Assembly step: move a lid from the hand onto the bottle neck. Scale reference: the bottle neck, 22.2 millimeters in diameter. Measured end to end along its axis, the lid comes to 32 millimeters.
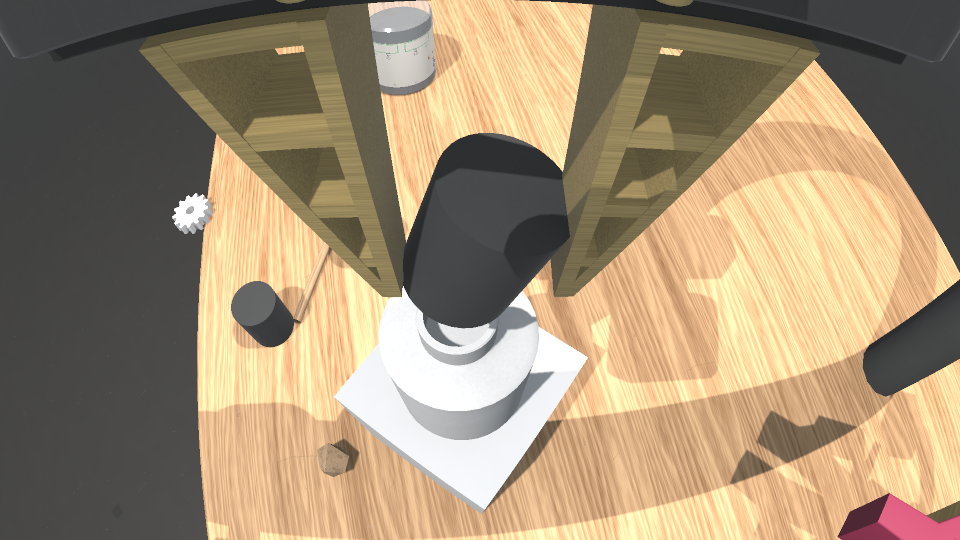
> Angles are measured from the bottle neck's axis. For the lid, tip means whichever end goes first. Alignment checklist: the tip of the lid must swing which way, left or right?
right
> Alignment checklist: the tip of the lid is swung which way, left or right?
left
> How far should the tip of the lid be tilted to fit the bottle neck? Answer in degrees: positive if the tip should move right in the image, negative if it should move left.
+18°
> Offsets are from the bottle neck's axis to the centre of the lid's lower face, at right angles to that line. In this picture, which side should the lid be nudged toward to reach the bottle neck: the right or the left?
It should be nudged toward the left.
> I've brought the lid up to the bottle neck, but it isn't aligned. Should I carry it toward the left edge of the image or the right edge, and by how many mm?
The left edge, 1 mm
